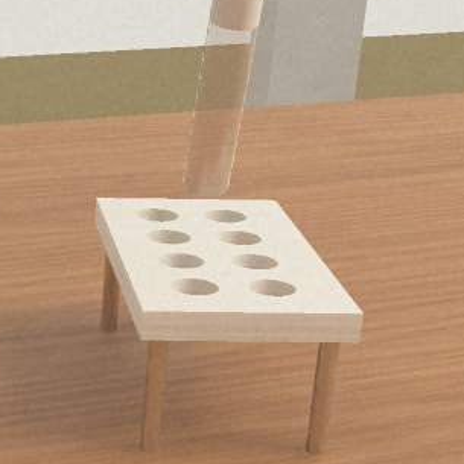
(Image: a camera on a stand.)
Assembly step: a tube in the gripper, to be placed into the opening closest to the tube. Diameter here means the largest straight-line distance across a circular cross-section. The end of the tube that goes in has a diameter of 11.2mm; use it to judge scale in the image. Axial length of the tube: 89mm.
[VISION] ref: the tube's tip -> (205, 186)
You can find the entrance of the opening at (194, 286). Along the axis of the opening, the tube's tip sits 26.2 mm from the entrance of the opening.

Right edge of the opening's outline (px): (219, 288)
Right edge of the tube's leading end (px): (225, 189)
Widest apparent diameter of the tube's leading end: 41 px
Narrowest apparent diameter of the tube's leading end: 21 px
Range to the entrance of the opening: 38.6 cm
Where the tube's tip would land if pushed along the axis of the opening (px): (195, 286)
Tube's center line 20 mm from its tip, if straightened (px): (212, 106)
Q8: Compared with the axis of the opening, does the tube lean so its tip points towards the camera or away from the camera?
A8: Away
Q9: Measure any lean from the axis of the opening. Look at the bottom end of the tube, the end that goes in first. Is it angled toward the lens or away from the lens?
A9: away
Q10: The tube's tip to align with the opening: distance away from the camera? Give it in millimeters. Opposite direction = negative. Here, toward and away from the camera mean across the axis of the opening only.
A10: 0.0
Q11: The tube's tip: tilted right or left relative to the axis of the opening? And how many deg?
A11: Left, 4 deg
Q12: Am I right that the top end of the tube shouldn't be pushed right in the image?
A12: Yes
